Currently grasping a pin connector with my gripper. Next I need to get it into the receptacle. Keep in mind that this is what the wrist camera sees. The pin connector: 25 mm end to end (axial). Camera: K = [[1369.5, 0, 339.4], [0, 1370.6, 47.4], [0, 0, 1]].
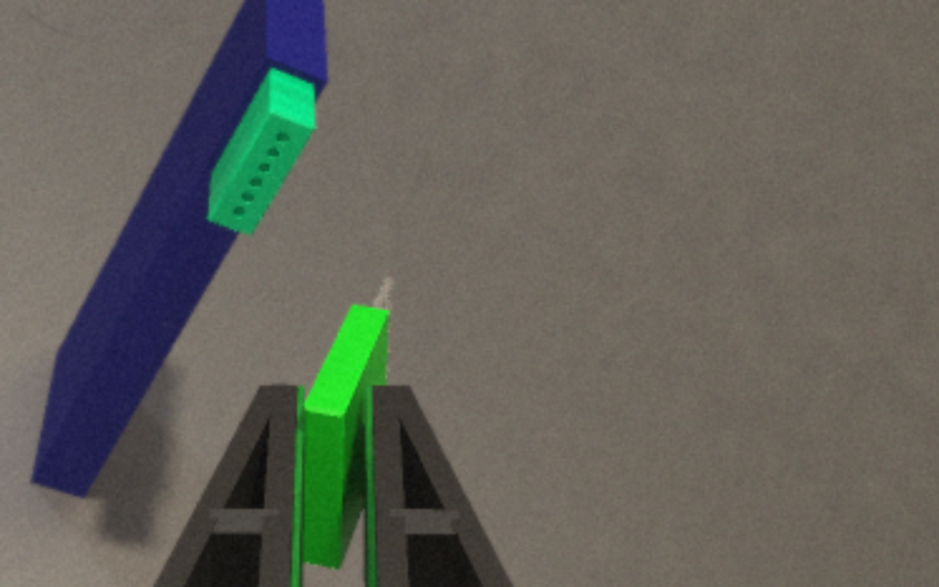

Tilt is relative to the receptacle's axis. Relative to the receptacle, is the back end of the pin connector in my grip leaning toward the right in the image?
No

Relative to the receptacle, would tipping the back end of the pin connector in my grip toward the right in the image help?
Yes

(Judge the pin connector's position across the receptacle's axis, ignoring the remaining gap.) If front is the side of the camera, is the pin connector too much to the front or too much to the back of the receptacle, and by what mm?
Too much to the front, 6.1 mm.

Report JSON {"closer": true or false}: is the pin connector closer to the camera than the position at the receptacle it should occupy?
{"closer": true}

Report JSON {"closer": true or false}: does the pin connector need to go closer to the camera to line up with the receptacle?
{"closer": false}

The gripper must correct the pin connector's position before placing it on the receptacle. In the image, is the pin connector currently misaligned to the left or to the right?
To the right

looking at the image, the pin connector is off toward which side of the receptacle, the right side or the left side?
the right side

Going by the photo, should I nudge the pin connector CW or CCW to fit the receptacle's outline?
Nudge it 27° CW.

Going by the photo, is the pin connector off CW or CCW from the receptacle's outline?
It's off 27° CCW.

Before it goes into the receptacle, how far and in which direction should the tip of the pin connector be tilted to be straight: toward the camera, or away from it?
11° toward the camera

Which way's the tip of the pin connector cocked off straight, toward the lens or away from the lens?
Away
